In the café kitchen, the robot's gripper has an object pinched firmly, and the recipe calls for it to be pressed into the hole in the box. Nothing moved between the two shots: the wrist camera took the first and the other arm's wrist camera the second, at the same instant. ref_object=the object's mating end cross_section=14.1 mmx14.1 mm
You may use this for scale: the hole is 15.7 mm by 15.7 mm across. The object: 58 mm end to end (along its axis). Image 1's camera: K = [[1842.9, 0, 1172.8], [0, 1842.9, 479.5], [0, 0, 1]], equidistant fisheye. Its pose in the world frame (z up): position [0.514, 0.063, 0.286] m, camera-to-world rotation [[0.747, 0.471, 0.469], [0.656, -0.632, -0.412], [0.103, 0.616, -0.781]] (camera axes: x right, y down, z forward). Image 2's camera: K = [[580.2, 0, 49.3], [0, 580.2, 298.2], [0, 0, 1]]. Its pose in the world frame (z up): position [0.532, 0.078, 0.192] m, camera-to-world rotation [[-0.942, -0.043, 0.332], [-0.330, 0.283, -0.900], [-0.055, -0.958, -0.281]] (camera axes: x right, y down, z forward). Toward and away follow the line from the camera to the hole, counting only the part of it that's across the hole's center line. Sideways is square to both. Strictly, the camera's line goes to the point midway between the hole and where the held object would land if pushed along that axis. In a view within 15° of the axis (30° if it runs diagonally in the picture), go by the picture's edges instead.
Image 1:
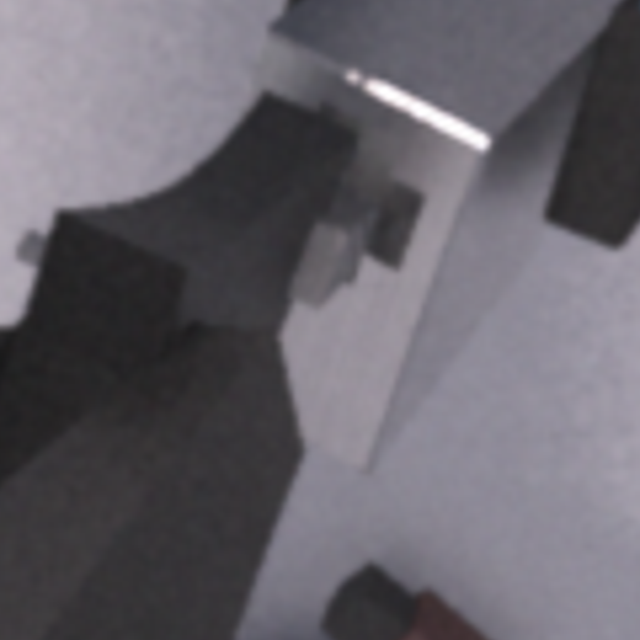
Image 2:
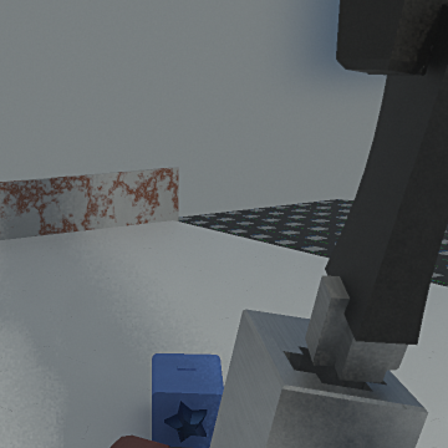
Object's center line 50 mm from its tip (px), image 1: [109, 366]
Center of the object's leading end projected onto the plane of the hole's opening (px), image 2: [345, 367]
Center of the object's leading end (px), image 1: [299, 201]
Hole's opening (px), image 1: [336, 195]
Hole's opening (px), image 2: [332, 367]

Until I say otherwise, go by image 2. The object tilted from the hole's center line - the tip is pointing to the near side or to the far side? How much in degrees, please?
Far side, 18 degrees
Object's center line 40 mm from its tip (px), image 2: [421, 137]

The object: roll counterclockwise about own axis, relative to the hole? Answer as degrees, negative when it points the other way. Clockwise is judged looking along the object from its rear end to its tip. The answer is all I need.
0

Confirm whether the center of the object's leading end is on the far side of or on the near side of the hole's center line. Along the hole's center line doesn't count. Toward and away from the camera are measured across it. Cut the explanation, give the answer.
Far side

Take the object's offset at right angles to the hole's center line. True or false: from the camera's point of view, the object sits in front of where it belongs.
False
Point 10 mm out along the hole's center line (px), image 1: [287, 243]
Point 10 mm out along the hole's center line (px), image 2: [348, 315]
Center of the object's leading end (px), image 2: [349, 355]
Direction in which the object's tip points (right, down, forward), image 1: [-0.21, -0.34, 0.92]
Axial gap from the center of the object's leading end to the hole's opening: 2.4 mm
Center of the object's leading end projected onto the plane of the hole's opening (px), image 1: [311, 190]

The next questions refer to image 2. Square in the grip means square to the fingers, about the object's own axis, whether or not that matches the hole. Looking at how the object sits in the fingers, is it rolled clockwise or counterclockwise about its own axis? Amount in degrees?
Clockwise, 27 degrees
